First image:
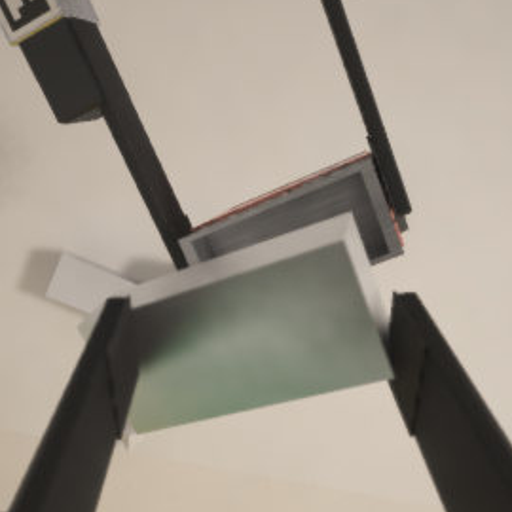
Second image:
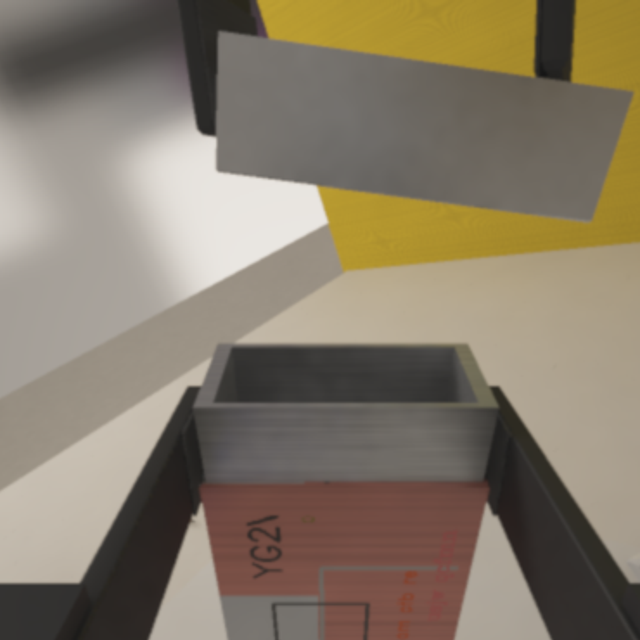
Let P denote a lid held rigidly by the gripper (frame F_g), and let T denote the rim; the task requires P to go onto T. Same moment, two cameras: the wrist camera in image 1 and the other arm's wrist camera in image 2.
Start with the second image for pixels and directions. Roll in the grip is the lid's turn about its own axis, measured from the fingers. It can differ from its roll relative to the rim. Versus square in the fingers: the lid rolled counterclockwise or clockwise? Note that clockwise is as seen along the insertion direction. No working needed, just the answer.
counterclockwise
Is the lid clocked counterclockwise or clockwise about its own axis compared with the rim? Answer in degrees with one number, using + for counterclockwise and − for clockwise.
-2
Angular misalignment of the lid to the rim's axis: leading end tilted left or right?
left
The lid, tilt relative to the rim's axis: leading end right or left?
left
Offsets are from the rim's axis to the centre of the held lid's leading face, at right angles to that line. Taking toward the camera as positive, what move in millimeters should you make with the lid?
7.4 mm
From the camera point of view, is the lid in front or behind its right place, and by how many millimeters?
Behind, 7.4 mm
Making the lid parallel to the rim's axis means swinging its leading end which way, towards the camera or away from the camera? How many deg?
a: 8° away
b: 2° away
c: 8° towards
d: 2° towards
a
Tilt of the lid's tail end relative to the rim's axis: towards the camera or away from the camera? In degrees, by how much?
away, 8°
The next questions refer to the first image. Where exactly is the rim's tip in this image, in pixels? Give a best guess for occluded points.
[287, 247]
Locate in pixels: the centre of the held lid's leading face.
[246, 313]
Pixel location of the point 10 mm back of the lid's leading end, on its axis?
[235, 333]
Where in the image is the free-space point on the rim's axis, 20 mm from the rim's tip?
[278, 260]
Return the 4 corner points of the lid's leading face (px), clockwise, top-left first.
[112, 293], [351, 211], [395, 334], [164, 392]
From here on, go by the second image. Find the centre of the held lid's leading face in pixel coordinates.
[396, 192]
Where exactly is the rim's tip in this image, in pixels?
[344, 372]
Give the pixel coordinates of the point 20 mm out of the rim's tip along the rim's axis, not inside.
[346, 275]
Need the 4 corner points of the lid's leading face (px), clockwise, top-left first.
[215, 172], [245, 167], [531, 206], [591, 223]
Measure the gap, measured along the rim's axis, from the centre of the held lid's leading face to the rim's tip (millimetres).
32.6 mm
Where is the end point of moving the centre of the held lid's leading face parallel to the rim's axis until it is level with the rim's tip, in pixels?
[385, 356]
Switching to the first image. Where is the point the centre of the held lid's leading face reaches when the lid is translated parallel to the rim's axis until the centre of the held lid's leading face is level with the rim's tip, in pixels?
[266, 281]
